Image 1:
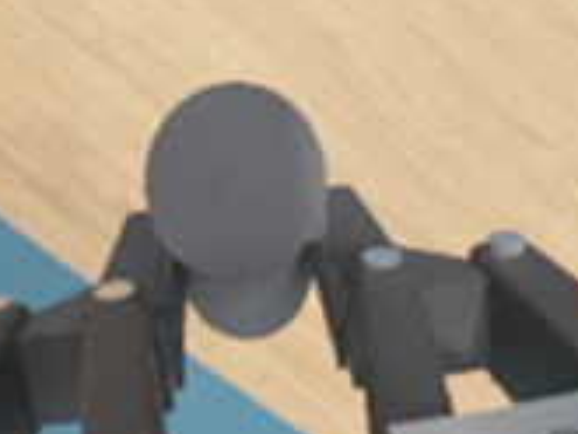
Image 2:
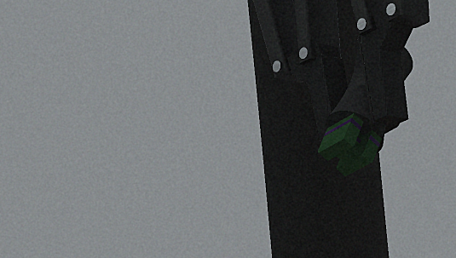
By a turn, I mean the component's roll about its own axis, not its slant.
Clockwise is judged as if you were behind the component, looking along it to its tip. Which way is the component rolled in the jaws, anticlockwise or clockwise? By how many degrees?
5° clockwise

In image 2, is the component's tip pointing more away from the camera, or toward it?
Toward
